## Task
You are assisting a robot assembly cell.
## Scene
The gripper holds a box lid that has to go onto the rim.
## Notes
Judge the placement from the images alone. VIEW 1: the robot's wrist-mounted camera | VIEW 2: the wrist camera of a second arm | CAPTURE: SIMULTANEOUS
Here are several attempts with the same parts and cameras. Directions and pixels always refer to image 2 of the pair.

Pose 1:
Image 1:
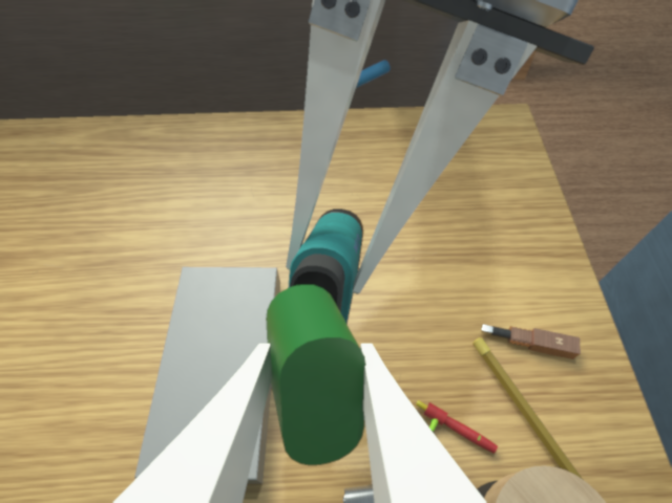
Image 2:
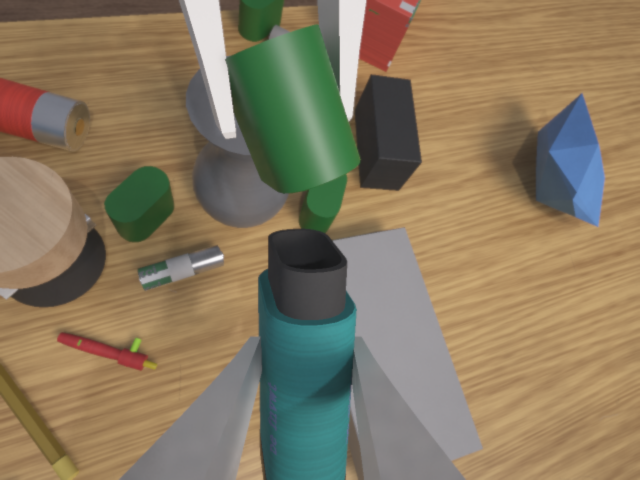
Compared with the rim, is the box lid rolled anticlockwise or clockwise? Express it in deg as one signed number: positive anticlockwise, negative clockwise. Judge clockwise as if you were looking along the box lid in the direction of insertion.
6
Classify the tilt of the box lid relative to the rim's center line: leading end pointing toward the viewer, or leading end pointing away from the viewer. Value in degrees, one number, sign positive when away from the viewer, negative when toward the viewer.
4
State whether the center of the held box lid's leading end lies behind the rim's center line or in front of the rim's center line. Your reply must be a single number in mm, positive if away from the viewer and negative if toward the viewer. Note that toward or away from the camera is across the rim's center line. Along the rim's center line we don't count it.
0.0
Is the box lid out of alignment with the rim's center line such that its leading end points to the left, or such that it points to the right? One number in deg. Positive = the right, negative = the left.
21
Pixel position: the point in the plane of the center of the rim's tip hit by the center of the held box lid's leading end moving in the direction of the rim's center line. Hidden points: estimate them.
(304, 247)

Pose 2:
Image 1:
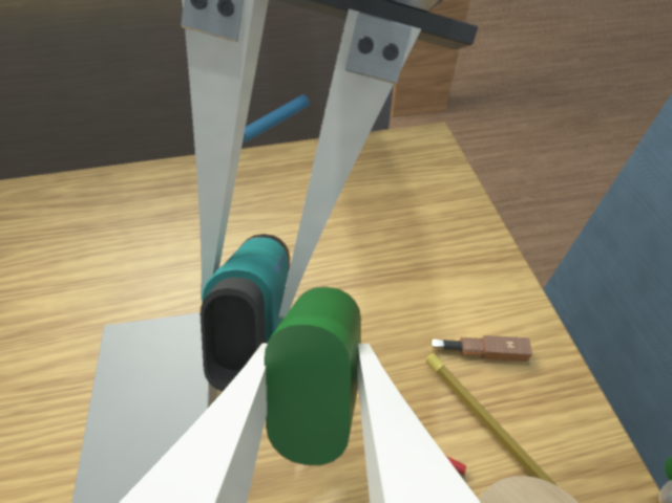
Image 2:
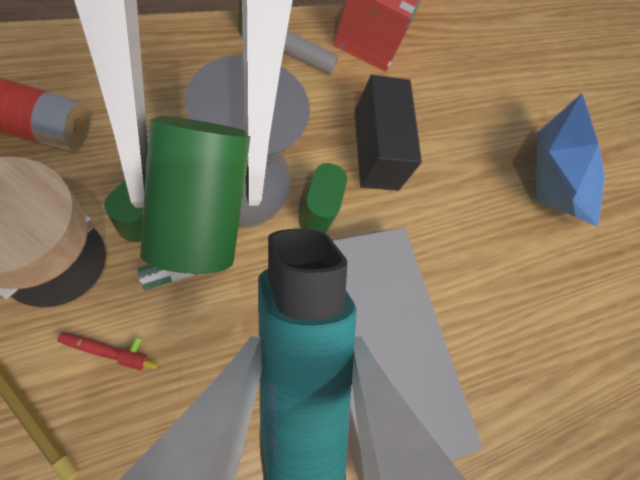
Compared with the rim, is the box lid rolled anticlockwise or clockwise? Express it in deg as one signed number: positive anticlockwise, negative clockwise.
0
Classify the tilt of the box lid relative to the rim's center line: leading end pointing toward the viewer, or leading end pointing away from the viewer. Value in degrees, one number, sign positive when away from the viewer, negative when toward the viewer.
-2
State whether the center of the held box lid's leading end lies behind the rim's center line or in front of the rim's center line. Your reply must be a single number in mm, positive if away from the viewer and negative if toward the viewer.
-1.9
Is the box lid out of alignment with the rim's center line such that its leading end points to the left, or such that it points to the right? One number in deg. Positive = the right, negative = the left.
-9
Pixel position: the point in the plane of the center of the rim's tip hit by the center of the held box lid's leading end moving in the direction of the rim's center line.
(190, 252)

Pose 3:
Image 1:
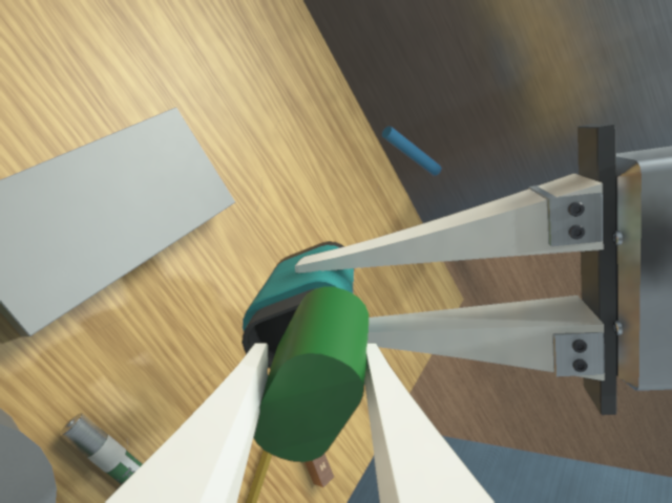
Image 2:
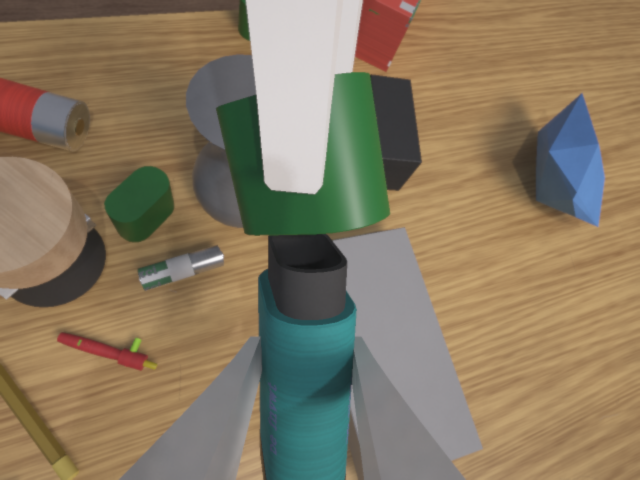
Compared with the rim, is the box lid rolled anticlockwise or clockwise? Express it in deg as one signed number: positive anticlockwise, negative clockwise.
42
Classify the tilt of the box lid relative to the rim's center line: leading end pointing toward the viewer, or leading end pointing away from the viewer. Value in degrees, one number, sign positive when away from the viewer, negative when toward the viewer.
-6
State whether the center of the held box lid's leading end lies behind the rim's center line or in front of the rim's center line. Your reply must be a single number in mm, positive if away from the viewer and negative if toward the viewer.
-12.1
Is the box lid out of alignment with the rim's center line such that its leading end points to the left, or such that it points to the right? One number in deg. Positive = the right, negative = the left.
12
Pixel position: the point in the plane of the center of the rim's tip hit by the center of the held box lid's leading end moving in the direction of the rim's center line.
(312, 263)

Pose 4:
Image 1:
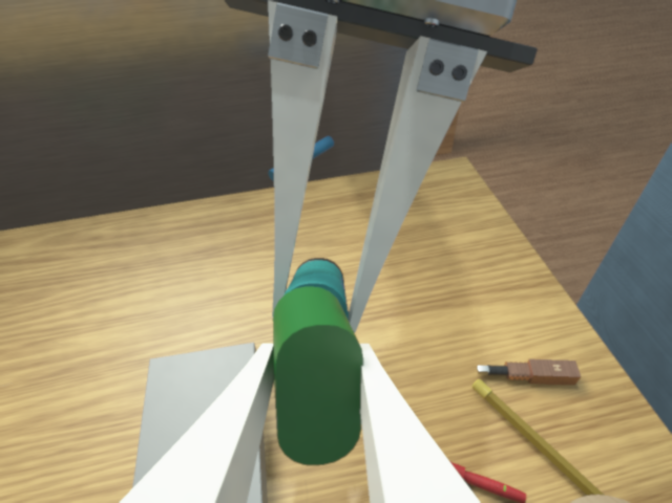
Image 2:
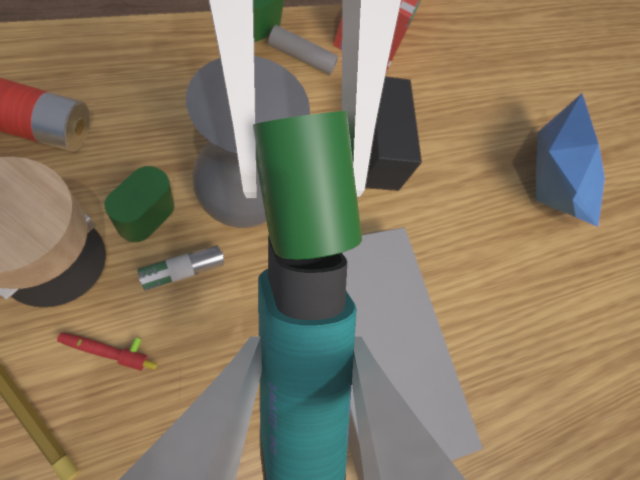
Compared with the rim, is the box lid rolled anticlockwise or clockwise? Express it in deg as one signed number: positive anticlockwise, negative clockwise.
-2
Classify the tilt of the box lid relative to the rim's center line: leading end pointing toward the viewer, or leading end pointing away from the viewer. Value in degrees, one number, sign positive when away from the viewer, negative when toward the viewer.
-5
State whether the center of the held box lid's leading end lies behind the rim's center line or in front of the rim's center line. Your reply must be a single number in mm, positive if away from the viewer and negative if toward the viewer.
-3.4
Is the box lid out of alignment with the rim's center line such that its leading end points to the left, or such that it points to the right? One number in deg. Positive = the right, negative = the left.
10
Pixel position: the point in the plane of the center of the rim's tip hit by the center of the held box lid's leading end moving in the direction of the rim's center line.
(311, 251)

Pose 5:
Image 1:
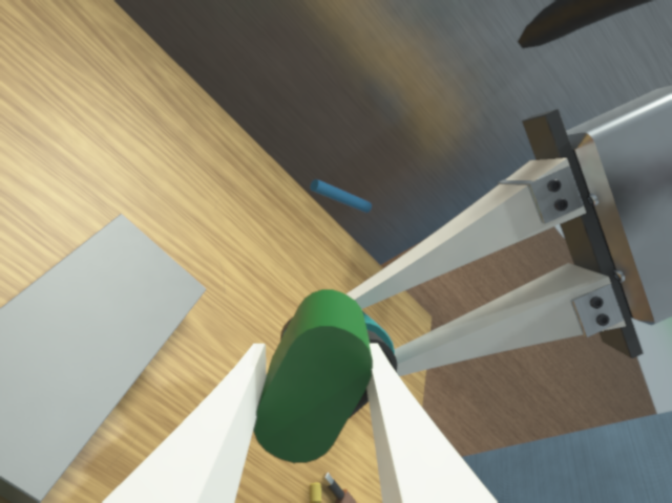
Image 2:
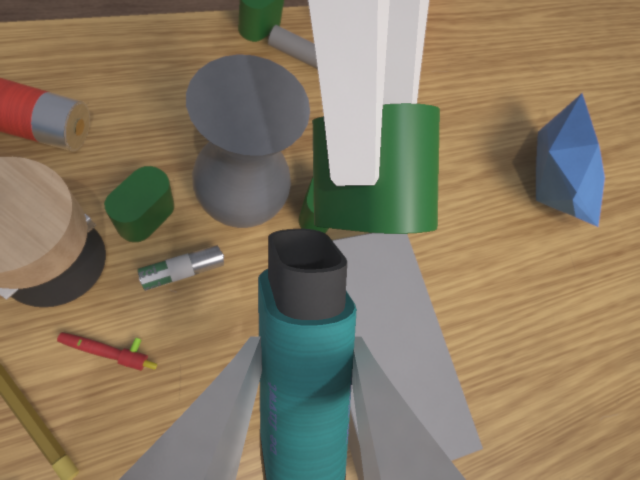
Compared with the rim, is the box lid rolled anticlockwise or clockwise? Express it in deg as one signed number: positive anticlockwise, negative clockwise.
25
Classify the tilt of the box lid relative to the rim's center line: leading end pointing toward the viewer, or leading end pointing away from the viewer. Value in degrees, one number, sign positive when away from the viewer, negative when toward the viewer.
-11
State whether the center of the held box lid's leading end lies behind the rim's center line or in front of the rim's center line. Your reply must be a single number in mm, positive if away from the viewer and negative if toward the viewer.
5.9
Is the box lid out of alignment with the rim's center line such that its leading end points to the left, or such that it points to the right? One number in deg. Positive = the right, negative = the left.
3
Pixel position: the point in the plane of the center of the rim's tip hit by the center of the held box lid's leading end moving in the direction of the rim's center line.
(370, 244)
